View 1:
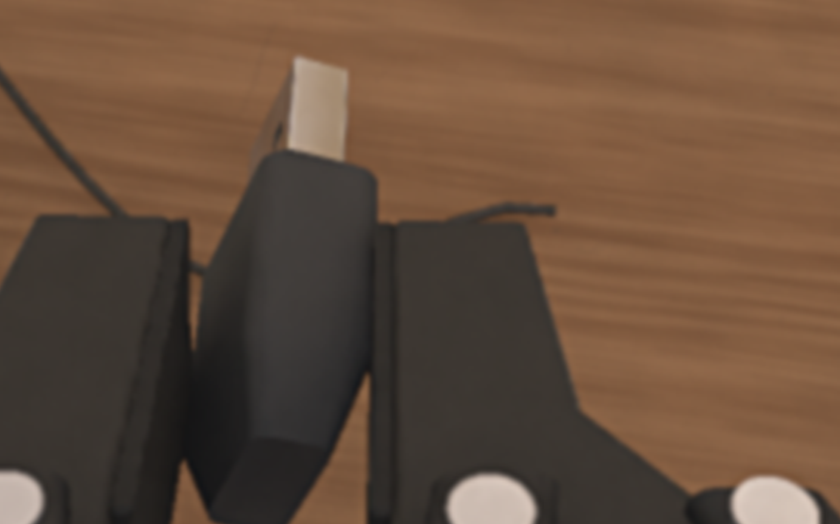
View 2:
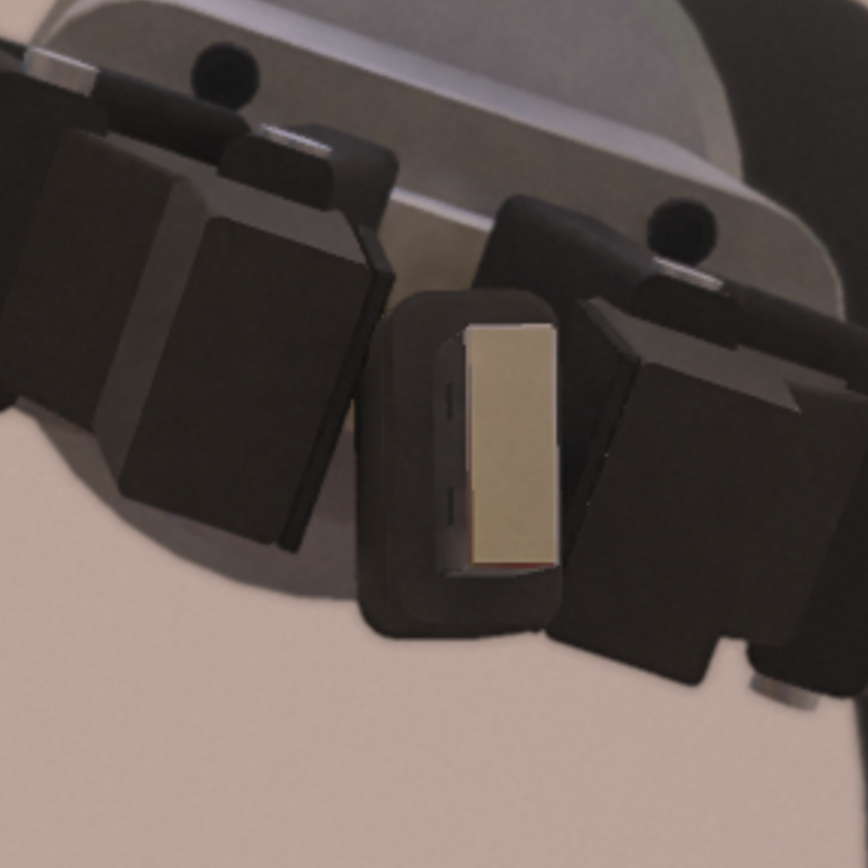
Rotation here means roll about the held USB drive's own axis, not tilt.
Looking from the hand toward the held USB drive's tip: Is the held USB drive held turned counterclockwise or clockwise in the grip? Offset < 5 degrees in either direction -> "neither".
clockwise
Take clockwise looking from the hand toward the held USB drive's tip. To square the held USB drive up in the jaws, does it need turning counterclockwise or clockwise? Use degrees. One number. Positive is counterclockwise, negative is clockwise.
19
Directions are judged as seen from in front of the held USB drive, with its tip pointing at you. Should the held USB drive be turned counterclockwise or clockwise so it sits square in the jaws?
clockwise
